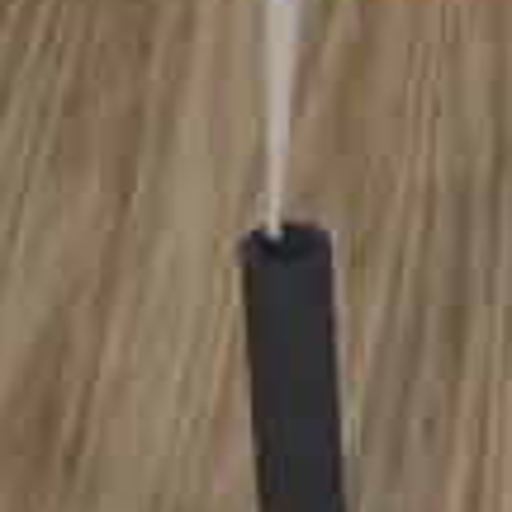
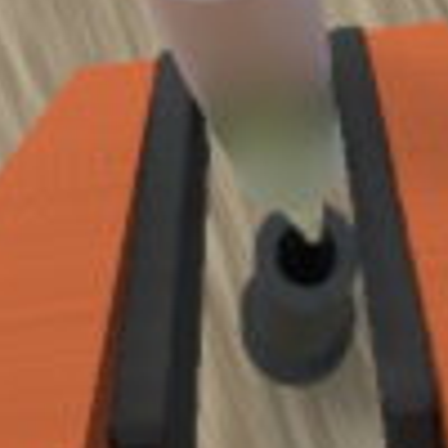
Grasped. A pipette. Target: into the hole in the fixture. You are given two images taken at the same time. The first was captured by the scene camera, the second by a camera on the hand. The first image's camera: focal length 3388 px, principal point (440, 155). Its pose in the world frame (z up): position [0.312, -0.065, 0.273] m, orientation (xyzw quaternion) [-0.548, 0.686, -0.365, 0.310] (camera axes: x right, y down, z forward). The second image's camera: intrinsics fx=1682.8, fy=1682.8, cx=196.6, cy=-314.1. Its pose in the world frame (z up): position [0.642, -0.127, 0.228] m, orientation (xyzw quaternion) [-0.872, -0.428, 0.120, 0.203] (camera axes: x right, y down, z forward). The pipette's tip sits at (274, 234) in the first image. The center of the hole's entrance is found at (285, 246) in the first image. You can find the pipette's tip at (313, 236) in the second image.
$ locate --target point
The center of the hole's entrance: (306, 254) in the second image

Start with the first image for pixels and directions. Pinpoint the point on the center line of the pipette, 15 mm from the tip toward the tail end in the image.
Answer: (277, 122)

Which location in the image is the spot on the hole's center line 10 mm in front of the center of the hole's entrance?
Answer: (281, 172)

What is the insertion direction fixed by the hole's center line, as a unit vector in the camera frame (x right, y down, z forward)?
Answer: [0.02, 0.84, 0.54]

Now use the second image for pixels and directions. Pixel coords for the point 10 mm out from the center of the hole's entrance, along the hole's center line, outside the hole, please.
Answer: (308, 237)

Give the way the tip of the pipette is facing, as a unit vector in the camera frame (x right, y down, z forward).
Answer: [0.10, 0.42, 0.90]

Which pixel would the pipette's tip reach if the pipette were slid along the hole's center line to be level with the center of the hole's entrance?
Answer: (313, 240)

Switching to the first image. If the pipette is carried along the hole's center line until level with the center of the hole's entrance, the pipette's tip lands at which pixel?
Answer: (275, 251)

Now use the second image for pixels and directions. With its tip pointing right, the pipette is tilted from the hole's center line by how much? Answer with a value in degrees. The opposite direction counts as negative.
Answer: 3.8

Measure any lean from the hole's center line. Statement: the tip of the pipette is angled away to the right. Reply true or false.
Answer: true

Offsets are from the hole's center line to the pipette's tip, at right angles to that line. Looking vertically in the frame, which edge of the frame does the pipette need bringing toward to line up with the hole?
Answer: The bottom edge

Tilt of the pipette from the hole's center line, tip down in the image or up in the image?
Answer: up

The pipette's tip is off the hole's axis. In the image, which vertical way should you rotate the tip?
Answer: Down
